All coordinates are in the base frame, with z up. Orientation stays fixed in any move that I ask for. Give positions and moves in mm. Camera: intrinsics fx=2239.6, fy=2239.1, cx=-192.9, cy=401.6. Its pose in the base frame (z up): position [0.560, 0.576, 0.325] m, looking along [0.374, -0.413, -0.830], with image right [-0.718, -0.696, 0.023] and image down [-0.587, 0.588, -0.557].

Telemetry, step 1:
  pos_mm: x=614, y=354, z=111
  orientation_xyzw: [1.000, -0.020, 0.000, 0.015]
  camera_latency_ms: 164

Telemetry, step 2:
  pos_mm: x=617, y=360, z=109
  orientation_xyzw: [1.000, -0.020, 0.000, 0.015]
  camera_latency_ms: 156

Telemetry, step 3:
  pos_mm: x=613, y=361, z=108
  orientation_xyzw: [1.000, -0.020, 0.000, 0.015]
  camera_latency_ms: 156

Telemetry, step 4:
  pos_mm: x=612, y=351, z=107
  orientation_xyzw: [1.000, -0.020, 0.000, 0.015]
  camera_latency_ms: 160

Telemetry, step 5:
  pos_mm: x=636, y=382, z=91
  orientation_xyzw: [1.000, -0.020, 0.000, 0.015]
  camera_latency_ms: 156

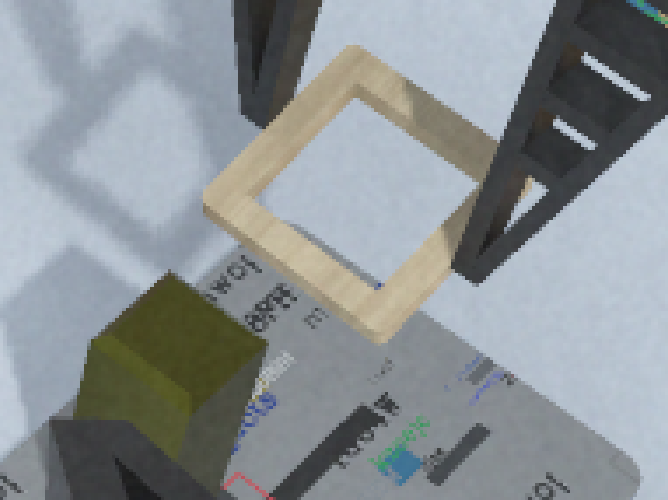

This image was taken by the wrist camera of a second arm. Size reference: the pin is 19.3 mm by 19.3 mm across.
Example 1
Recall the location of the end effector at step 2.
x=617, y=360, z=109
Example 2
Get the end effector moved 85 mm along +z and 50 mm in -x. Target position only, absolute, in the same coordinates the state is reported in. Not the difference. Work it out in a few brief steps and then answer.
Now at x=636, y=382, z=91
Move by x=-50, y=0, z=85
x: 636 - 50 = 586
y: 382 + 0 = 382
z: 91 + 85 = 176
Final answer: x=586, y=382, z=176
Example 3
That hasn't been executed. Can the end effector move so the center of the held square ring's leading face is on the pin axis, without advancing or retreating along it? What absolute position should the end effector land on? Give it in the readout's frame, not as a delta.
x=651, y=393, z=91
